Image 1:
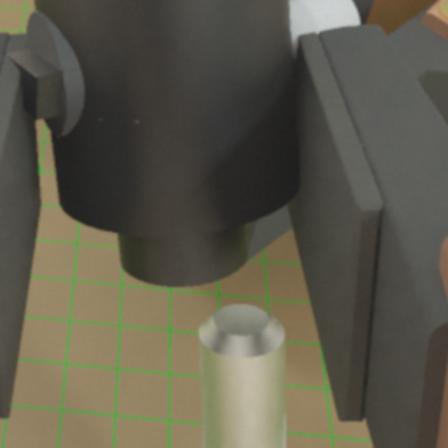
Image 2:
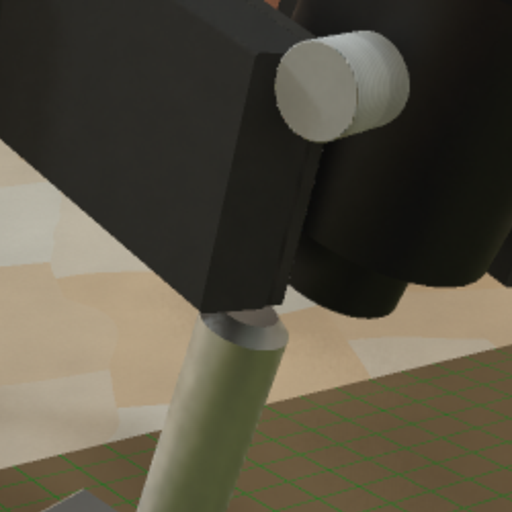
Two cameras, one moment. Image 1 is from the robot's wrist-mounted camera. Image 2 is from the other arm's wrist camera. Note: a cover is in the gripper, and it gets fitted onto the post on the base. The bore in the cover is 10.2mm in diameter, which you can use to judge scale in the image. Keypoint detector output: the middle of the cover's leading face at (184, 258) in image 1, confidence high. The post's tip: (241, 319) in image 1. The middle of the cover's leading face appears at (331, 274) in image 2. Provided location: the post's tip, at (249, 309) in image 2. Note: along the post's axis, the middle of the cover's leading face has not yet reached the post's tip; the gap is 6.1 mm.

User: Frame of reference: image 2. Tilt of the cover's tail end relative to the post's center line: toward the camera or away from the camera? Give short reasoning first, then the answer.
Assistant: If it were straight, the cover would be seen about 65° from end-on
It's seen about 63° from end-on
Its tail end leans 65 - 63 = 2° toward the camera, so its leading end points away from the camera
Answer: toward

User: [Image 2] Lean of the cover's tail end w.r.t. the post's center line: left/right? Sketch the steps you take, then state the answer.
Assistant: Leading end at (331, 274)
20 mm back along its center line: (419, 96)
If it were straight, that would be at (402, 85)
The difference has a component of 20.4 px right
At about 11.0 px/mm, that's 20.4 / 11.0 = 1.9 mm
Its tail end leans asin(1.9 / 20) = 5° that way, so its leading end points left
Answer: right
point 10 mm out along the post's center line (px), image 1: (239, 240)
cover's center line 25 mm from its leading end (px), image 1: (164, 44)
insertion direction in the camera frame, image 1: [0.08, 0.93, 0.35]
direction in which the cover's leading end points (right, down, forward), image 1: [0.11, 0.96, 0.26]
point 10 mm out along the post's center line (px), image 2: (278, 221)
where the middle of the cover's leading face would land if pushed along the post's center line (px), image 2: (312, 325)
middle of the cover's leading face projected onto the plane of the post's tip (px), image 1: (186, 304)

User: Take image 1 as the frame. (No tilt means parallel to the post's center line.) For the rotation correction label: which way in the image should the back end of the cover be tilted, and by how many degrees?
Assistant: Right, 3°

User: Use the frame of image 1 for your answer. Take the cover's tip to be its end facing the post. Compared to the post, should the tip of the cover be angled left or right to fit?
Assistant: Left.

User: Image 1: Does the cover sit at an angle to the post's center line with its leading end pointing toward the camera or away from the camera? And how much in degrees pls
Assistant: toward, 5°

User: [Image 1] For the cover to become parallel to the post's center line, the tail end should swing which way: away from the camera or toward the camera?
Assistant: toward

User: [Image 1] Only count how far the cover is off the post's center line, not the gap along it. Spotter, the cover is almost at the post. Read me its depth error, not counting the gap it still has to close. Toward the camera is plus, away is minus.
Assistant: -3.0 mm

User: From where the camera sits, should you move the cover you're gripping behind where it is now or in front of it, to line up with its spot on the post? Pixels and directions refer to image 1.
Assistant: In front
